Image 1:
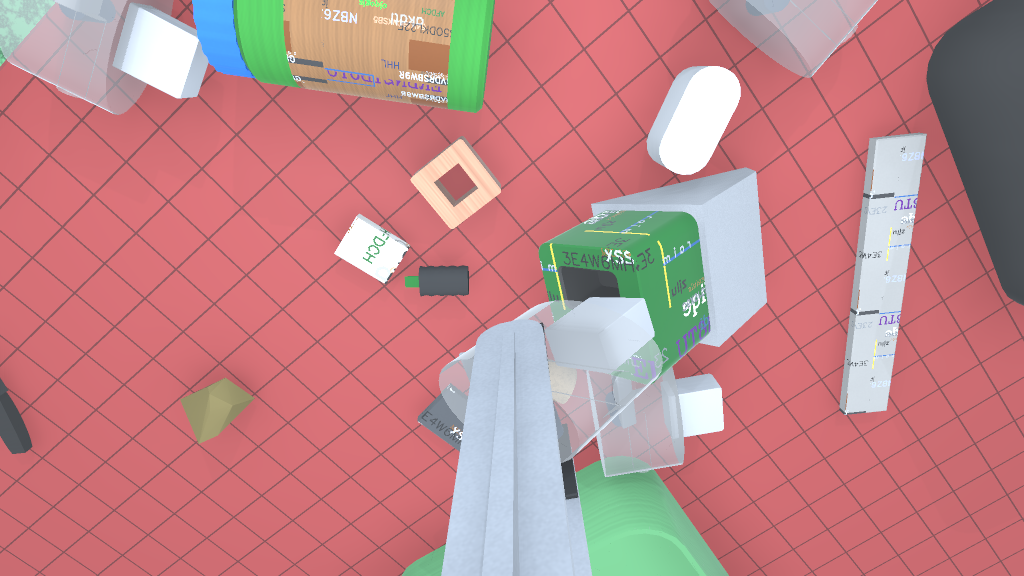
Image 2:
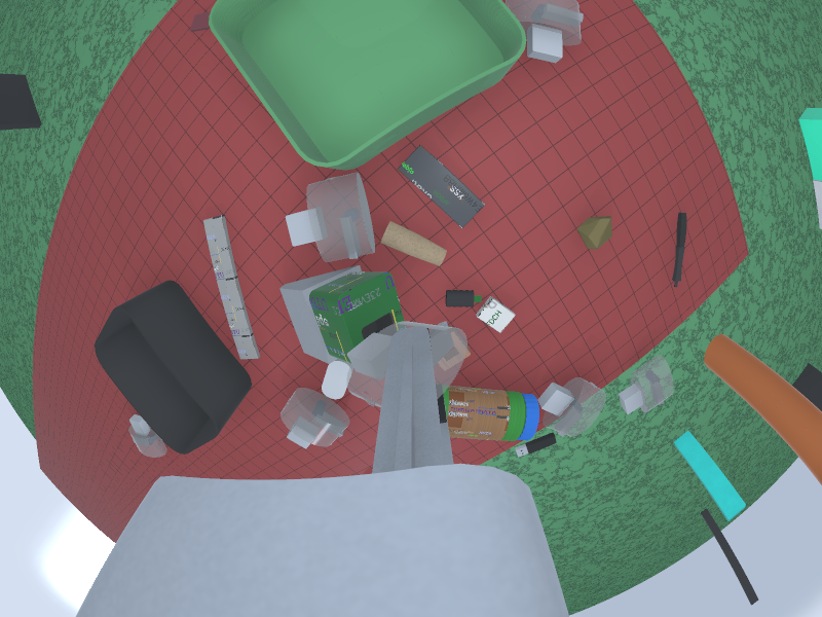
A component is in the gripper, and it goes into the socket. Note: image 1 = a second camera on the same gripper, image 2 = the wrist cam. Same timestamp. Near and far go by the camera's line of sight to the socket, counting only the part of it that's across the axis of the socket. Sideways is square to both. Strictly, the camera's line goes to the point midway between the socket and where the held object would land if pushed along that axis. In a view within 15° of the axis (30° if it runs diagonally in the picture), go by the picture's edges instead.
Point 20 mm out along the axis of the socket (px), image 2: (400, 336)
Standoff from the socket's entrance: 11.5 mm
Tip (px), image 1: (622, 314)
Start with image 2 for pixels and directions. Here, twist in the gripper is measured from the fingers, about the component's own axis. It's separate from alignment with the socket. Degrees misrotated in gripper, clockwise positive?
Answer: -7°
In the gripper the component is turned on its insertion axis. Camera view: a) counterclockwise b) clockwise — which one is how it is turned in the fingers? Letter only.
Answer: a
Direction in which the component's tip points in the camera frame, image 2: [-0.70, -0.06, 0.72]
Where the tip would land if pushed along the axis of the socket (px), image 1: (642, 300)
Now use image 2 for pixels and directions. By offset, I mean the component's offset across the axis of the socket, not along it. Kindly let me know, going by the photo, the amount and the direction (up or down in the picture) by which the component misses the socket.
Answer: Down, 14.7 mm
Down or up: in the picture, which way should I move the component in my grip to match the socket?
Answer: up
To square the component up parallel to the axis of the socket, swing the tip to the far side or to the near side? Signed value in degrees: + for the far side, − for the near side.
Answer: -1
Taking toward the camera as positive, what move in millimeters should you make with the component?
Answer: -18.1 mm
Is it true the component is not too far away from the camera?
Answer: Yes
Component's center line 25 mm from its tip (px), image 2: (391, 359)
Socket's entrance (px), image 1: (589, 291)
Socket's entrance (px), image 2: (380, 332)
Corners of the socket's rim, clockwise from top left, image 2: (361, 329), (390, 312), (396, 334), (369, 352)
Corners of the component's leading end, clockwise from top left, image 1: (591, 297), (644, 298), (655, 334), (602, 330)
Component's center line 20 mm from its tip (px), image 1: (584, 344)
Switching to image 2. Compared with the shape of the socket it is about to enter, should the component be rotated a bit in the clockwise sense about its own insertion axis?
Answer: Yes
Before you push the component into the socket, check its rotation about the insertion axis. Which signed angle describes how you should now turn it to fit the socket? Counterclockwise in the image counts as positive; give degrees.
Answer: -7°
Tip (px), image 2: (364, 351)
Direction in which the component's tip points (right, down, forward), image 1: [0.70, -0.43, 0.57]
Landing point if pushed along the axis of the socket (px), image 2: (353, 348)
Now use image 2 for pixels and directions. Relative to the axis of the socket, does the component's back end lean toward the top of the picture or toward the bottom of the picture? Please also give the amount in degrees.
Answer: 1° up
